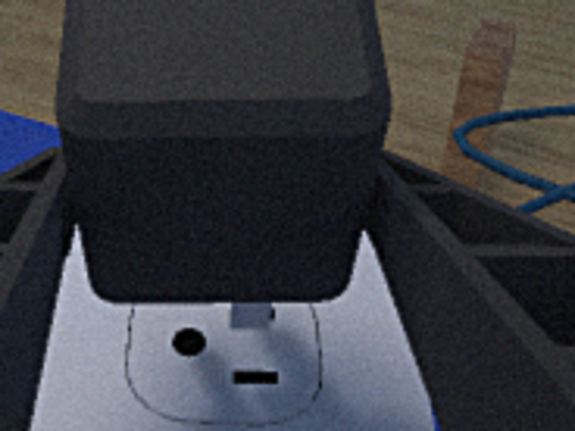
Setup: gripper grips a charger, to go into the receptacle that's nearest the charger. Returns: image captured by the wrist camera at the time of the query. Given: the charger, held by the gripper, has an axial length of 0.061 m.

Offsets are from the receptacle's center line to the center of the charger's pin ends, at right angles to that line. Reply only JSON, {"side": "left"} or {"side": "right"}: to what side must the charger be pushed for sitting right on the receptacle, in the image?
{"side": "right"}
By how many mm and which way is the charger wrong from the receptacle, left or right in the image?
2 mm left
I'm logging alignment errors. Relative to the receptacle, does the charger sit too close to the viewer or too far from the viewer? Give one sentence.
It sits too far from the viewer.
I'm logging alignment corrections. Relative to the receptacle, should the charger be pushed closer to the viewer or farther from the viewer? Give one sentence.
It should be pushed closer to the viewer.
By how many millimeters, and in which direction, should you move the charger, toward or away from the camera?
4 mm toward the camera
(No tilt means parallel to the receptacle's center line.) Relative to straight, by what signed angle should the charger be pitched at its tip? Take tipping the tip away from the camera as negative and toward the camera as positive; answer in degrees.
+7.9°
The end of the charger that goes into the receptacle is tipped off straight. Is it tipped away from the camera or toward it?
away
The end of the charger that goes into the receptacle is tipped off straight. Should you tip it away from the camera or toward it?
toward
